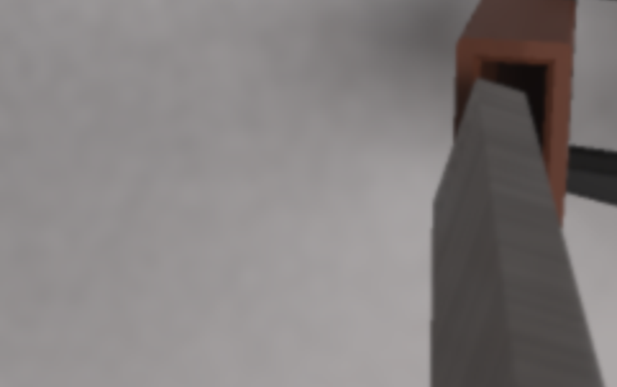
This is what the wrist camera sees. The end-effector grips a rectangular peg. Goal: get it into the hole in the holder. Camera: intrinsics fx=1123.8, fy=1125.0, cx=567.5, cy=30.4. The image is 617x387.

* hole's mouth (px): [510, 137]
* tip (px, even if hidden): [477, 146]
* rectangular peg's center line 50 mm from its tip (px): [500, 356]
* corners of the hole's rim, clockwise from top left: [480, 62], [547, 66], [540, 210], [474, 206]
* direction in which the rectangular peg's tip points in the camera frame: [-0.11, -0.22, 0.97]
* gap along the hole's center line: 5.4 mm
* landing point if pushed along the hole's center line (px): [482, 133]
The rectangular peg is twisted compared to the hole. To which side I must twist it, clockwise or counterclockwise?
Counterclockwise
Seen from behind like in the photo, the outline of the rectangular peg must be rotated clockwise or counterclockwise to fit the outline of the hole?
counterclockwise
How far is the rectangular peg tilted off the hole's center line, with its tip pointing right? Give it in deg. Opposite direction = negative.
-8
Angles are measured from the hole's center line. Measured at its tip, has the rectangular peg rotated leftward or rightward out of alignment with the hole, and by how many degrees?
Leftward, 8°
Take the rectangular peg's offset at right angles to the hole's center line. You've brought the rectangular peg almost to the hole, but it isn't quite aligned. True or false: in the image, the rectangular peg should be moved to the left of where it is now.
False
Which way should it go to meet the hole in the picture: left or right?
Right
